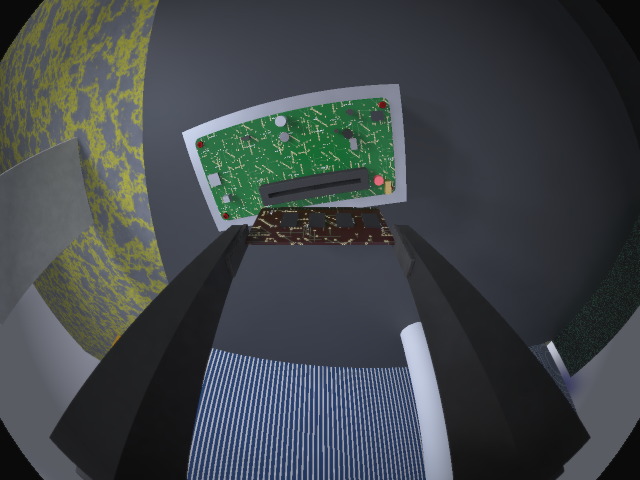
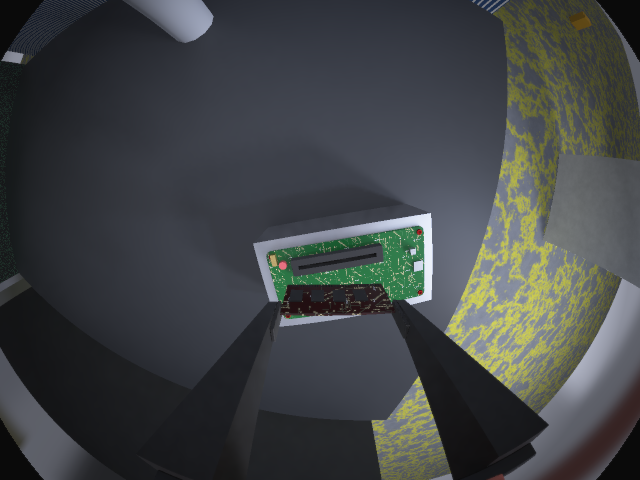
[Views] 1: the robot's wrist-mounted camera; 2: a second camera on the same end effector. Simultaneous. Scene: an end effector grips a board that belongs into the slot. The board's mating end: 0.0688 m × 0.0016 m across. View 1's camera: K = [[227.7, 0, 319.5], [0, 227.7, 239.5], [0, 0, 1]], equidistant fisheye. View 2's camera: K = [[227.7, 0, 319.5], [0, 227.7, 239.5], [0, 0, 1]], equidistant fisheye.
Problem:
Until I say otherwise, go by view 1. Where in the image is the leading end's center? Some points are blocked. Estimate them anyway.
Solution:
x=320, y=208

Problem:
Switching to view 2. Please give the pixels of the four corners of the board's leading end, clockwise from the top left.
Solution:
x=289, y=284, x=379, y=283, x=379, y=285, x=289, y=286

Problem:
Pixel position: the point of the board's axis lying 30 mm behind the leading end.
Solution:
x=338, y=308

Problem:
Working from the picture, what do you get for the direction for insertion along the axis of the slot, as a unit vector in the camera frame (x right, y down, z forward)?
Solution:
[0.00, -0.28, 0.96]

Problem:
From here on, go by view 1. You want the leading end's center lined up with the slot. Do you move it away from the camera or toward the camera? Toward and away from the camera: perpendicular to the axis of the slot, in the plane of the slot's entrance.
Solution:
Away

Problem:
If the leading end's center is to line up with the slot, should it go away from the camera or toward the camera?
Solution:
Away

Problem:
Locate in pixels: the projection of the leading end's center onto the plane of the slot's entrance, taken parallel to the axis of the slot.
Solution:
x=320, y=184

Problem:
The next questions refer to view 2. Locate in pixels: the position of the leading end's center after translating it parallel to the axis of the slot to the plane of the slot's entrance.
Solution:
x=332, y=264

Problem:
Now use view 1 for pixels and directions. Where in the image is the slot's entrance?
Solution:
x=313, y=187

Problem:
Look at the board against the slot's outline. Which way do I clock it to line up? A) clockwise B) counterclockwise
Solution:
B

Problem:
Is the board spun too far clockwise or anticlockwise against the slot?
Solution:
clockwise

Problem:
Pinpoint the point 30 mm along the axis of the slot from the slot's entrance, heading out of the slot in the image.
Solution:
x=312, y=204

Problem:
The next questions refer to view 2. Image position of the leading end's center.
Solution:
x=335, y=285

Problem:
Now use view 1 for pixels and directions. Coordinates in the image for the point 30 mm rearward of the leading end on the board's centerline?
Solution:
x=320, y=235

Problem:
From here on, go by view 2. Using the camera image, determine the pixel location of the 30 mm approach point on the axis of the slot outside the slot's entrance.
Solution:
x=340, y=276

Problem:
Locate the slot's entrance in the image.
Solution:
x=337, y=261

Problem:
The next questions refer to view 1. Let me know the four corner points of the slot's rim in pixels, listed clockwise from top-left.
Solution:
x=267, y=193, x=360, y=178, x=360, y=182, x=269, y=198

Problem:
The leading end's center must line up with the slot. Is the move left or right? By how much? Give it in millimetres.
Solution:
Left, 4.7 mm
